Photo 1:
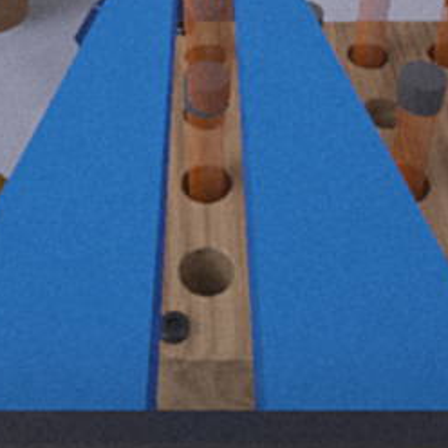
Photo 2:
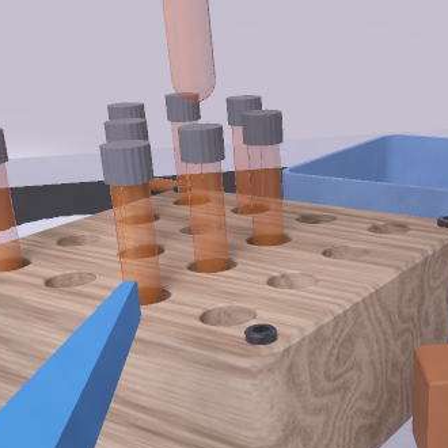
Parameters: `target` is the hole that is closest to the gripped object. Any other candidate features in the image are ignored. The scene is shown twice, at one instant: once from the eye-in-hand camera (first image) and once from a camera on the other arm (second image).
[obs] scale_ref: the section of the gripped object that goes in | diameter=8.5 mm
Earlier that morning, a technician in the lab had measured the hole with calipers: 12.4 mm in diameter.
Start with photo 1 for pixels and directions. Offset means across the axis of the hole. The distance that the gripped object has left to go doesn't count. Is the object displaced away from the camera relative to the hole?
Yes
